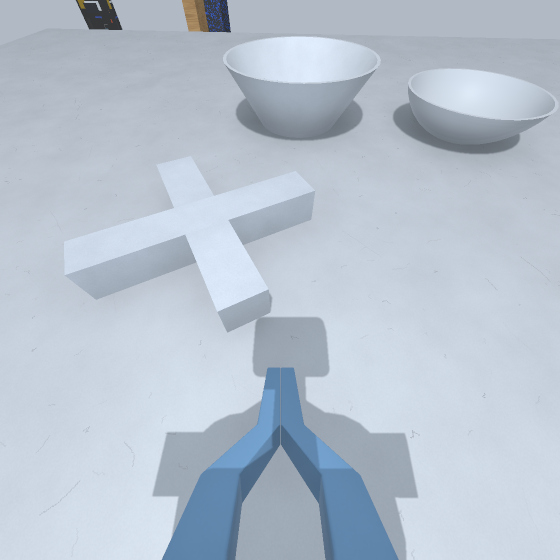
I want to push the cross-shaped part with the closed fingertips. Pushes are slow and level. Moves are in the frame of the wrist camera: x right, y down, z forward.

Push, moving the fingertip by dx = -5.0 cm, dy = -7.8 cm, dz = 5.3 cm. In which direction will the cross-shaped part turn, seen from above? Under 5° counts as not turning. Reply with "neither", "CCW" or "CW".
neither
